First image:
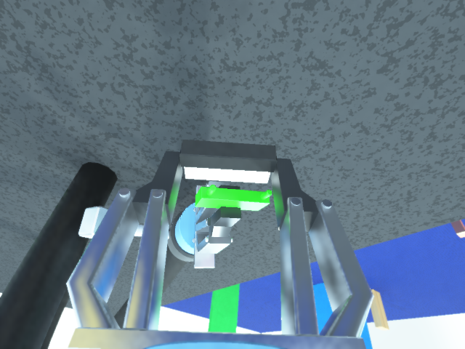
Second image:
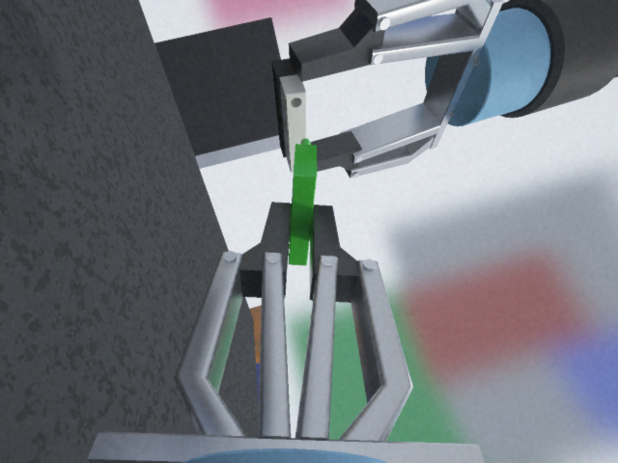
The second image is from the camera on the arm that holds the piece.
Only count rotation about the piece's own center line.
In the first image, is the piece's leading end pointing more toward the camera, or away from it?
toward
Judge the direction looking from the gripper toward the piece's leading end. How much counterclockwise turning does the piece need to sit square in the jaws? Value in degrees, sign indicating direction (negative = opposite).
0
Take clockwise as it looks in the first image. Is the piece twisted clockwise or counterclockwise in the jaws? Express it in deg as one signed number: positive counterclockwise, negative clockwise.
0
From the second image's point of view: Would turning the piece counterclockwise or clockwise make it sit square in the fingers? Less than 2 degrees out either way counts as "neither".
neither
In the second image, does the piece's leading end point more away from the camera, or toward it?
away
